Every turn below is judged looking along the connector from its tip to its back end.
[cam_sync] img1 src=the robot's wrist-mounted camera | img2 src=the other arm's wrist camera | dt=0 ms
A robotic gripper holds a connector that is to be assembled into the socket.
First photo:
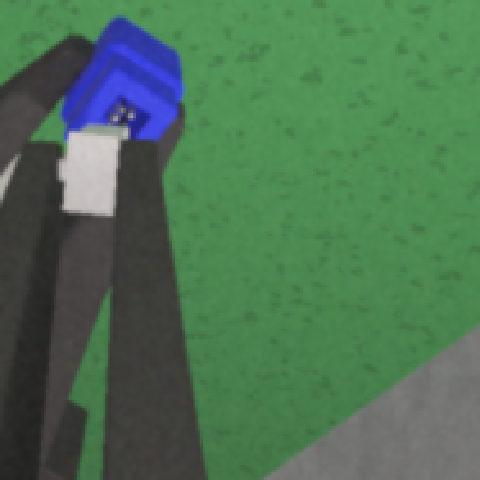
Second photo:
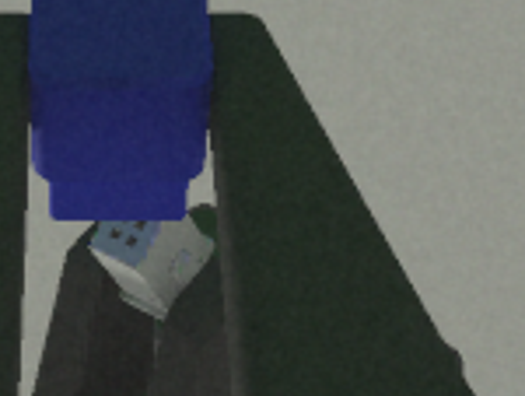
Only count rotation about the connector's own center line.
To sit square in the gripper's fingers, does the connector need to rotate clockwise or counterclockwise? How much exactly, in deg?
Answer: 5.8° clockwise
